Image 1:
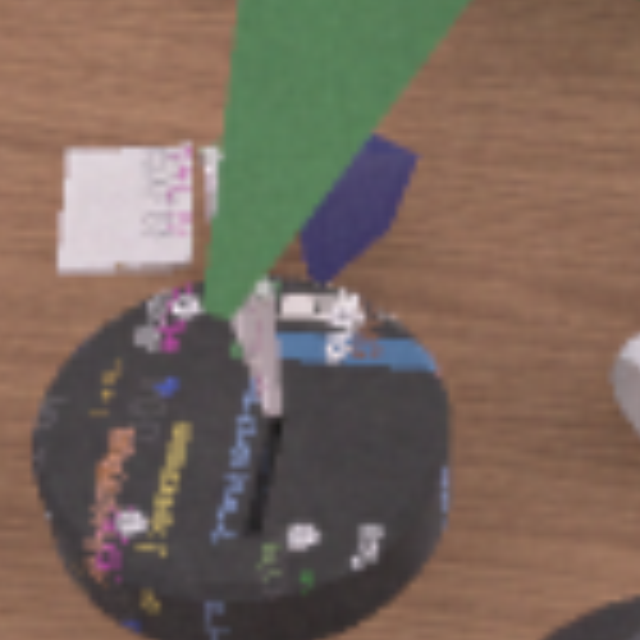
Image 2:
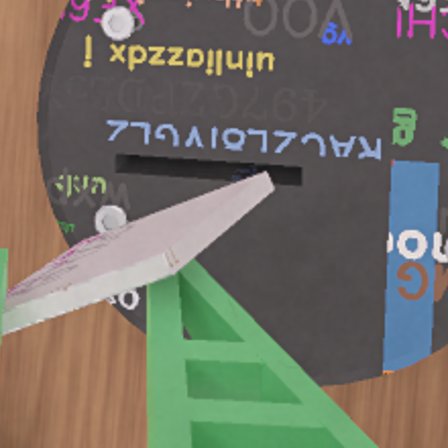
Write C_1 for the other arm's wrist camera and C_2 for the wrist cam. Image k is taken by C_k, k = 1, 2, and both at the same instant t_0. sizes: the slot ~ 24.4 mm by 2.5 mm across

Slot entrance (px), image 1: (265, 471)
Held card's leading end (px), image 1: (248, 344)
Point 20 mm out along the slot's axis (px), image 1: (253, 388)
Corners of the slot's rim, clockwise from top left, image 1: (269, 410), (285, 411), (260, 535), (243, 534)
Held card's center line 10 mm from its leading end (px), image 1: (245, 308)
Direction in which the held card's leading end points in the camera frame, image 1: [-0.05, 0.44, 0.90]
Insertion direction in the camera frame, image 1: [0.01, 0.62, 0.78]
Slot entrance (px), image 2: (207, 169)
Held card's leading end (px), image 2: (175, 215)
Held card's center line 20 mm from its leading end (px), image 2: (106, 266)
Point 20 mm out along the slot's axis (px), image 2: (187, 197)
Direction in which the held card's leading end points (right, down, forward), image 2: [0.42, -0.10, 0.90]
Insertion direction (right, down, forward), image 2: [0.22, -0.03, 0.97]
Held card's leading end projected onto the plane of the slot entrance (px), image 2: (207, 171)
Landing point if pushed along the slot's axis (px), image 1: (266, 471)
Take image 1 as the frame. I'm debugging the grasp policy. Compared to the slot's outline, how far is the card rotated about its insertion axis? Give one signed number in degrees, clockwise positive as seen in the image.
-26°
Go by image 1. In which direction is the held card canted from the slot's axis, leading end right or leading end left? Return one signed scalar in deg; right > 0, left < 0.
-1
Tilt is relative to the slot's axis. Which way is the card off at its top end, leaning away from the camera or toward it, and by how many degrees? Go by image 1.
Toward the camera, 13°
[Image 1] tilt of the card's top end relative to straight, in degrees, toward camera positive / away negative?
+13°
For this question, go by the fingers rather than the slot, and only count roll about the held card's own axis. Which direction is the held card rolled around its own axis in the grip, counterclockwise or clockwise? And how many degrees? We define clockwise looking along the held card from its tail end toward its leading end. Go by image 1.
Counterclockwise, 28°
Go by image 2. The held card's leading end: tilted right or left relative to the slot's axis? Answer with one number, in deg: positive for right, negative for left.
12
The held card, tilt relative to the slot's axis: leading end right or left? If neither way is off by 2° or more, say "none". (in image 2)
Right
